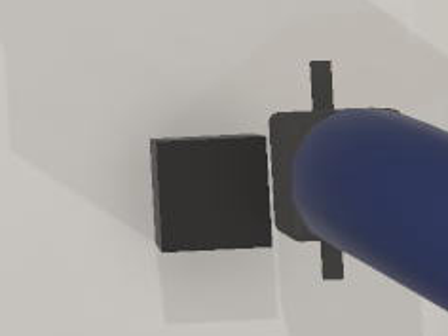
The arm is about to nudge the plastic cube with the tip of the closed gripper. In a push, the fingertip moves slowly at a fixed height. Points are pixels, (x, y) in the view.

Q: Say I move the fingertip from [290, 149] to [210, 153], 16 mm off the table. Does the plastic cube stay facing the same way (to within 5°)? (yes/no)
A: no
